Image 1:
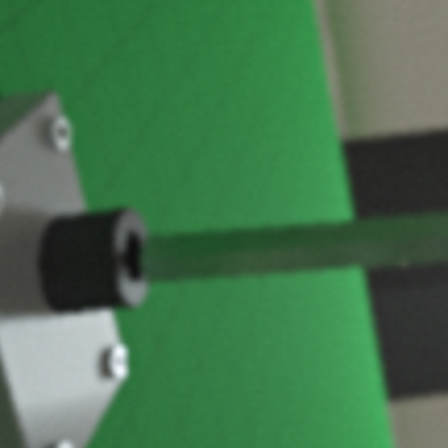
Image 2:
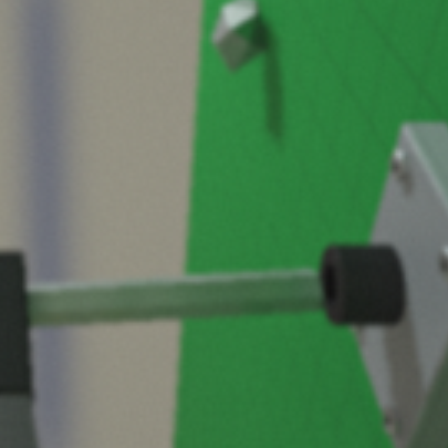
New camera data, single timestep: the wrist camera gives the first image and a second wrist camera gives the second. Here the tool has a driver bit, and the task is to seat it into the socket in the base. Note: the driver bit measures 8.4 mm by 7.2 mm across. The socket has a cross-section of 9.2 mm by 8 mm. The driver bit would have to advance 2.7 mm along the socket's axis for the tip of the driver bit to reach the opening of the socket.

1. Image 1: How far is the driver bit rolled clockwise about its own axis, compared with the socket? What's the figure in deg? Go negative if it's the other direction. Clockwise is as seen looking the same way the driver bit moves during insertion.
-0.8
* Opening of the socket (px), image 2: (330, 284)
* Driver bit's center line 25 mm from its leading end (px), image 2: (186, 297)
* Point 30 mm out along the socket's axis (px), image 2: (171, 285)
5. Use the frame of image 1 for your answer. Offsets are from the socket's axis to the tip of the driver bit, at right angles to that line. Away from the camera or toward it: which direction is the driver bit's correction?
Away from the camera.
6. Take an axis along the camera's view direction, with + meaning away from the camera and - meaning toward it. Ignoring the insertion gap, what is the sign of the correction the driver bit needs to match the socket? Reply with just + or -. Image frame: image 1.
+
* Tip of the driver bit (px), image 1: (148, 259)
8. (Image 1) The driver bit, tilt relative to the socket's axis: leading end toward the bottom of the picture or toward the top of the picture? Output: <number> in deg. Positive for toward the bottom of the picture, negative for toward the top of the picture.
-2.5
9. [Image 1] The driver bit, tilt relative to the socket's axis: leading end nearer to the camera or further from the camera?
Further
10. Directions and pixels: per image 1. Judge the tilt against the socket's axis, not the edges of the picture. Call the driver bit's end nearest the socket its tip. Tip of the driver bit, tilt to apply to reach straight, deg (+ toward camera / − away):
3.7°
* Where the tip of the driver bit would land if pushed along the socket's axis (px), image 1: (130, 261)
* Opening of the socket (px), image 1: (133, 256)
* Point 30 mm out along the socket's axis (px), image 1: (326, 233)
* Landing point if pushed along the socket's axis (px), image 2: (332, 289)
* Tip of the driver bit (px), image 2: (317, 289)
